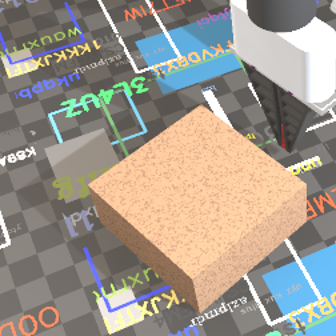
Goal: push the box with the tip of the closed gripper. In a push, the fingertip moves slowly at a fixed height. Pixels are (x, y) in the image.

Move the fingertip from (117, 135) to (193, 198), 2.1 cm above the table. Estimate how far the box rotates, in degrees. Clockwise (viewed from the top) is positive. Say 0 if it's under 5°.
0

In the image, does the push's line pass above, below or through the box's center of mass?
Through it

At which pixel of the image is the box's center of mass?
(200, 203)

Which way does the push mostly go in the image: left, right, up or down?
right
